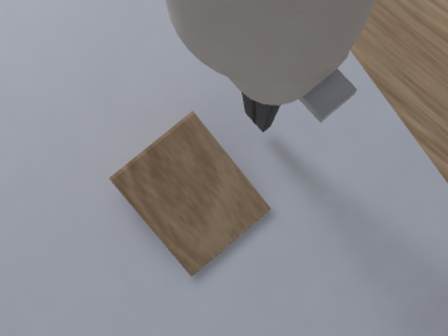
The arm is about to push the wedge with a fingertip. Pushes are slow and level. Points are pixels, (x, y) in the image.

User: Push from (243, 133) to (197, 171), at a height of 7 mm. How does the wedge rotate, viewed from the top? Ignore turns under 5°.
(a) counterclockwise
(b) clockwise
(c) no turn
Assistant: c

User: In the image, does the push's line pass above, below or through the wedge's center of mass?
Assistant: Through it
